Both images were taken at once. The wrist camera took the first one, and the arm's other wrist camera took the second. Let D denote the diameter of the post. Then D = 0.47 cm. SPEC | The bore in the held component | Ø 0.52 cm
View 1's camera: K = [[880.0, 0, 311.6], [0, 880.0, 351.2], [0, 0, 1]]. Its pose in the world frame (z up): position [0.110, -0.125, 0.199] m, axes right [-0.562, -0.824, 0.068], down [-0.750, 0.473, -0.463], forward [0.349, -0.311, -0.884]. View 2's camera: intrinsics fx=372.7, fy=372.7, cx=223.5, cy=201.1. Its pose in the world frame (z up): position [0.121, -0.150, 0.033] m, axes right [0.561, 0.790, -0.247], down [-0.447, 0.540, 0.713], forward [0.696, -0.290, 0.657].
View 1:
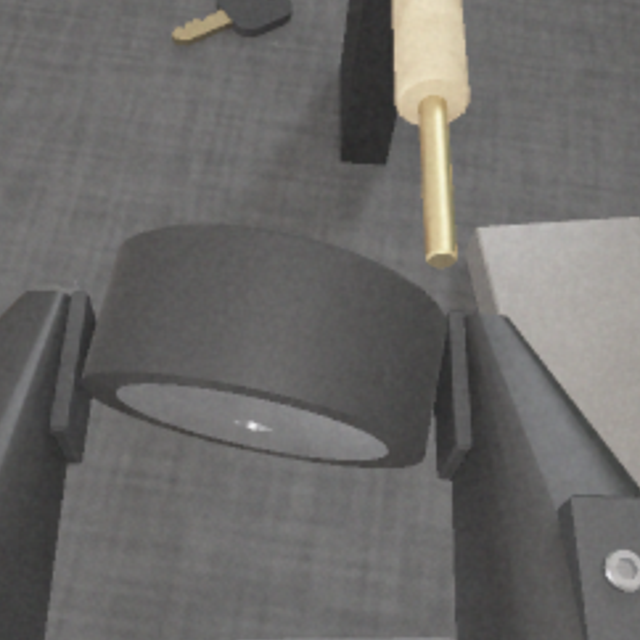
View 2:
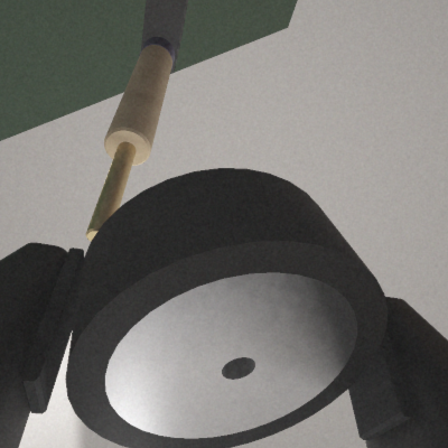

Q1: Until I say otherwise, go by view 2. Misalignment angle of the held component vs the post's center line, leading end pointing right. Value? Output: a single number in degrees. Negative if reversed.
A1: -10
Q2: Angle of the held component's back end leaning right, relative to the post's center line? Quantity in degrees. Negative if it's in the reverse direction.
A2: 10
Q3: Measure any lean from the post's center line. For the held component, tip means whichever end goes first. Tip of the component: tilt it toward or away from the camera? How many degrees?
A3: Toward, 12°
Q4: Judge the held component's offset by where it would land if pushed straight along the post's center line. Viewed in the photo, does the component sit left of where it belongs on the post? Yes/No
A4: No
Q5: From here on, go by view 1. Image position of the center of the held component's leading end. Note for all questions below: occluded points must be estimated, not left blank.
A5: (282, 295)
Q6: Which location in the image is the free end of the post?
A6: (441, 260)
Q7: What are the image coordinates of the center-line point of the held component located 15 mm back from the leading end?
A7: (259, 395)
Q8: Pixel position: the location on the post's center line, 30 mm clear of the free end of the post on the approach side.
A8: (452, 452)
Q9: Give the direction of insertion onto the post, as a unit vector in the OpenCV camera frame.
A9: [0.02, -0.89, 0.46]
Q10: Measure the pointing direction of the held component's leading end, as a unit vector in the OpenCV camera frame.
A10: [0.20, -0.94, 0.27]
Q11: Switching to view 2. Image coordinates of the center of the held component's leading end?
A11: (213, 277)
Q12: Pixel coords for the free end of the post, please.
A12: (97, 237)
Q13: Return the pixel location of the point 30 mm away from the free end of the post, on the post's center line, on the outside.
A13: (43, 401)
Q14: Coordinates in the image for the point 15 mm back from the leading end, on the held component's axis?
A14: (231, 343)
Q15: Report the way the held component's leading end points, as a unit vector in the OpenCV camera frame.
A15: [-0.22, -0.53, 0.82]
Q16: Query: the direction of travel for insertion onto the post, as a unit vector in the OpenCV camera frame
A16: [0.00, -0.68, 0.74]
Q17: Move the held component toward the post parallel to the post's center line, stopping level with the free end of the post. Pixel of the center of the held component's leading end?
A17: (214, 251)
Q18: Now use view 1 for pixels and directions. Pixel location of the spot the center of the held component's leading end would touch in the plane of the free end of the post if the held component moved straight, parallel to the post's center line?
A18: (283, 258)
